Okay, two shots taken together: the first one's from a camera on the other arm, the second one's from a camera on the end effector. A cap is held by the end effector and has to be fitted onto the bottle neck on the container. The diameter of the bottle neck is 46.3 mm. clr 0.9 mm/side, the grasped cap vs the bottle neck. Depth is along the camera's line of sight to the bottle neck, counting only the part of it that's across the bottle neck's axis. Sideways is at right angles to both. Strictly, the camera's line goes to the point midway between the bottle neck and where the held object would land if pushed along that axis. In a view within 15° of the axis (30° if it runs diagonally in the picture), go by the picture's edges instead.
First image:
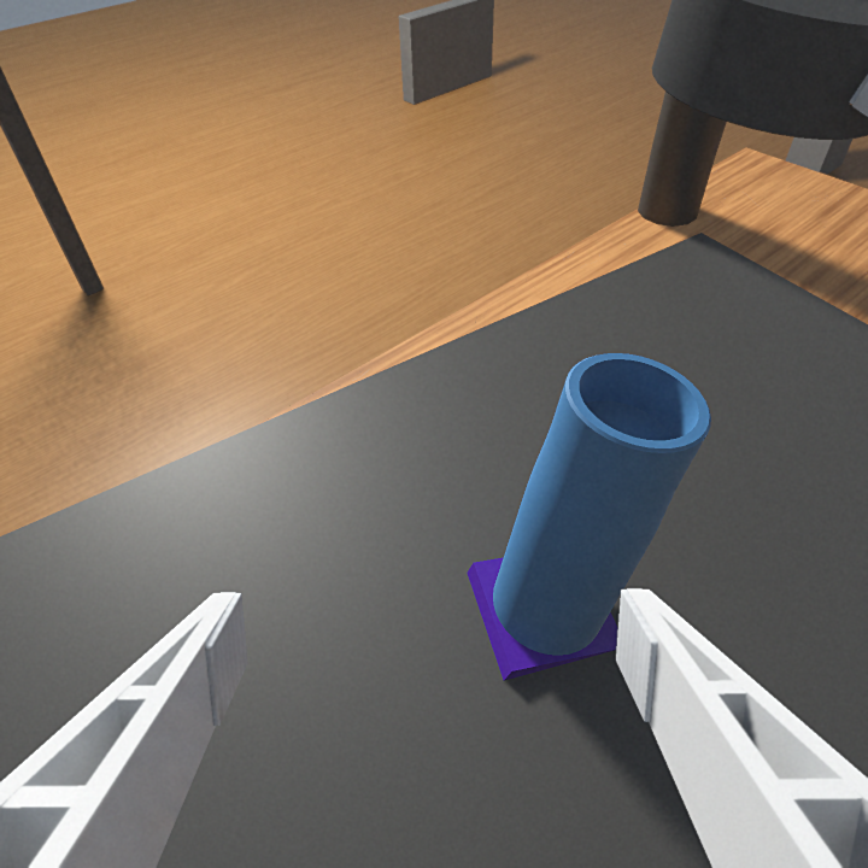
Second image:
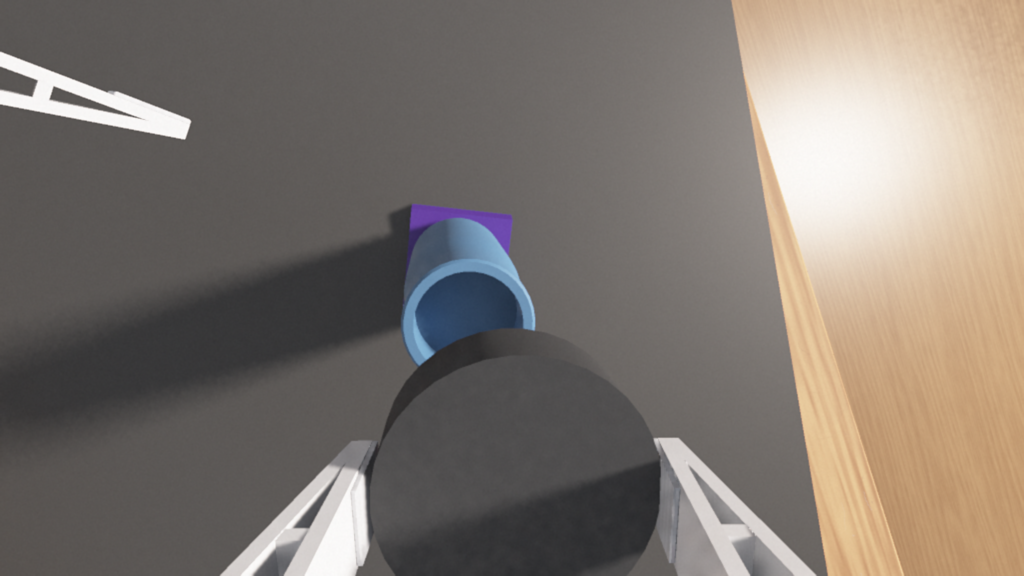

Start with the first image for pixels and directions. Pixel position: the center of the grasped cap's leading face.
(766, 90)

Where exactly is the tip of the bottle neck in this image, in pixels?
(638, 397)

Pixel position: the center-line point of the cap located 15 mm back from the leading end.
(798, 13)

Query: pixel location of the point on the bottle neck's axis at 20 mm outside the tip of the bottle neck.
(660, 346)

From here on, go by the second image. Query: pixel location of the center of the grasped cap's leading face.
(509, 449)

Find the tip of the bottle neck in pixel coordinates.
(468, 325)

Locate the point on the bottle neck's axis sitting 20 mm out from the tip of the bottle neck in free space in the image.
(472, 342)

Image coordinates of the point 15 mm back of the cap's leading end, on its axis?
(516, 483)

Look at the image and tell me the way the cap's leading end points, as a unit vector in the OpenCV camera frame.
[-0.10, -0.17, 0.98]

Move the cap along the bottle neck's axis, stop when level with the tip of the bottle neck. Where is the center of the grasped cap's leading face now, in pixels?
(480, 330)

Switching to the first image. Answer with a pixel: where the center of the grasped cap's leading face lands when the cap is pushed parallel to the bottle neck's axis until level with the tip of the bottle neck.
(636, 388)

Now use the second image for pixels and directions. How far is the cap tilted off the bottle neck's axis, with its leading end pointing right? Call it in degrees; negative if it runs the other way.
+1

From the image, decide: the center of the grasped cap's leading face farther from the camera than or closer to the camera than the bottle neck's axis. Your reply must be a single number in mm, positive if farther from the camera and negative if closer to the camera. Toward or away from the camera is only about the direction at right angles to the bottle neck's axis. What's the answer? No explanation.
+2.6

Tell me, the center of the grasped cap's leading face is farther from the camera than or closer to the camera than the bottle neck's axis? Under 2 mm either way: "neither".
Farther

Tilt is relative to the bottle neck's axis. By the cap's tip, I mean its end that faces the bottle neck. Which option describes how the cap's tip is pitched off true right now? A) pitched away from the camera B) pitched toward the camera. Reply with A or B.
A

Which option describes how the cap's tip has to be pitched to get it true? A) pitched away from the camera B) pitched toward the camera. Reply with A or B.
B

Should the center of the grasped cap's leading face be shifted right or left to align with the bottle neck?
Left

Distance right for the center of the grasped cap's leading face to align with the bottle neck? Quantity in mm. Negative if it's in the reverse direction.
-3.4
